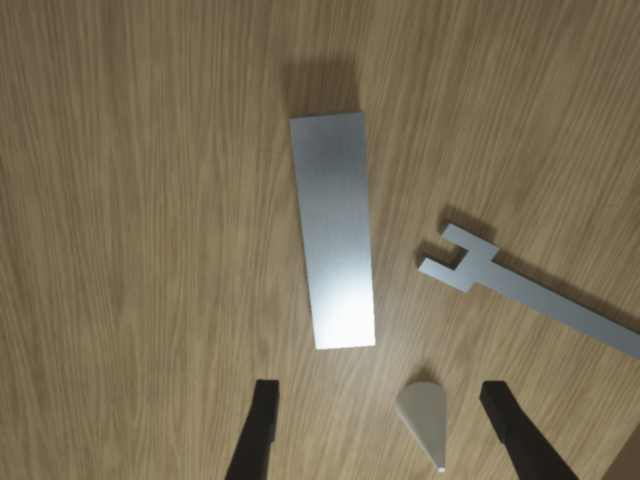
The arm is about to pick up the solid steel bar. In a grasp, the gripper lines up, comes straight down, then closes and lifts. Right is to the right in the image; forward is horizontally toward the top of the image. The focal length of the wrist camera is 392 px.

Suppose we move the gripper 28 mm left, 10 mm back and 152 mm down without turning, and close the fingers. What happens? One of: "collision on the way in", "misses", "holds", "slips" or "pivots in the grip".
collision on the way in

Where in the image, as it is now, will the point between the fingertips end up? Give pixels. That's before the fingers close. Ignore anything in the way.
(311, 241)

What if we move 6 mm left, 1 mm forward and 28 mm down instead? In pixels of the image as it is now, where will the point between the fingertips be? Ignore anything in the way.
(357, 337)

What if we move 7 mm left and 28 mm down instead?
(354, 339)
